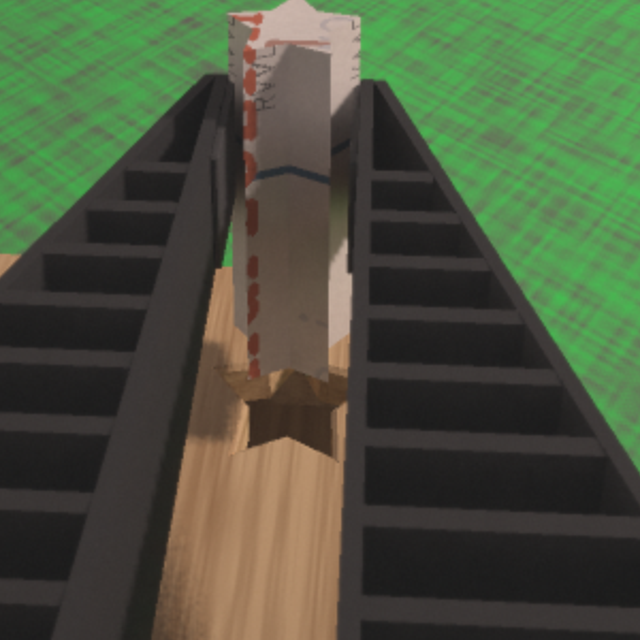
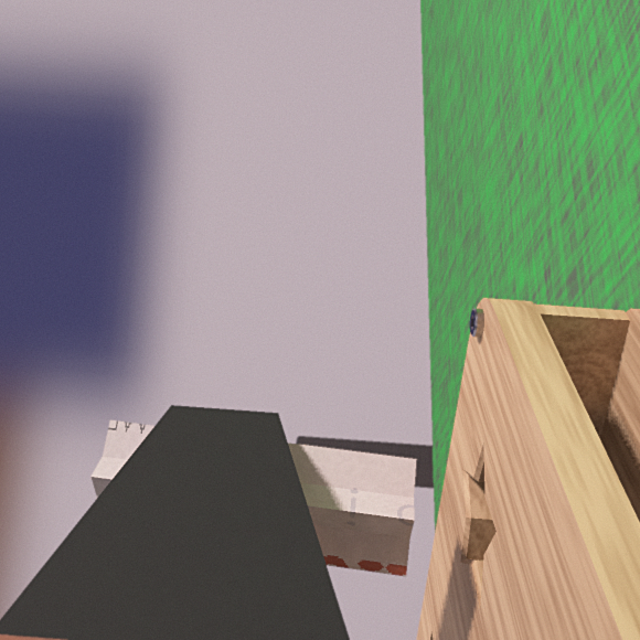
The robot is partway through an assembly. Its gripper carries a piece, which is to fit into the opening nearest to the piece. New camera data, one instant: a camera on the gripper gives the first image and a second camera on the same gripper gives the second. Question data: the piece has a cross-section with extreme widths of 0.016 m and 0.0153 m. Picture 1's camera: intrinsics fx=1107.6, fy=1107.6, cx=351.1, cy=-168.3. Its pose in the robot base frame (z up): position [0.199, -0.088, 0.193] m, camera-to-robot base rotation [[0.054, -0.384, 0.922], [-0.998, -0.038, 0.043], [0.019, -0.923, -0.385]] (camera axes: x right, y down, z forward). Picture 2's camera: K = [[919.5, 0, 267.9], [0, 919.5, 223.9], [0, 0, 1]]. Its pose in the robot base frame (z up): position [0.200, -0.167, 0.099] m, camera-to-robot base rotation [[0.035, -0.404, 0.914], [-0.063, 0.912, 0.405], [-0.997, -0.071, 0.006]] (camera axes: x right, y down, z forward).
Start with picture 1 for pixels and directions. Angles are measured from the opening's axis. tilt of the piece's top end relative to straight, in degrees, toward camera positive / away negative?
-6°

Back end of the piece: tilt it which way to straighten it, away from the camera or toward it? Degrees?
Toward the camera, 6°

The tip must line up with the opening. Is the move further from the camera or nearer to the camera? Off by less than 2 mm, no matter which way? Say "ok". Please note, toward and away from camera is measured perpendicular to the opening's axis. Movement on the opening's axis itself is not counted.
ok

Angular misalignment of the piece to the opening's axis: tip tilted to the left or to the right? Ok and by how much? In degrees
0°
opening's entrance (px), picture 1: (291, 394)
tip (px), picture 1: (292, 341)
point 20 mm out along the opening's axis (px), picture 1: (290, 279)
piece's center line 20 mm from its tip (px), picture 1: (292, 208)
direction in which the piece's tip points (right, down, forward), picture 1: [-0.01, 0.96, 0.29]
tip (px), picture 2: (410, 515)
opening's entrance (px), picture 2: (475, 521)
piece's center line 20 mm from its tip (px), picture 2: (273, 497)
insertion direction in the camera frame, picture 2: [1.00, 0.07, -0.01]
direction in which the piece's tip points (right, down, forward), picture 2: [0.99, 0.10, -0.10]
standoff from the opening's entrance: 10 mm
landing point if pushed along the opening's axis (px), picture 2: (476, 520)
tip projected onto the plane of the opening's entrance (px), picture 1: (292, 394)
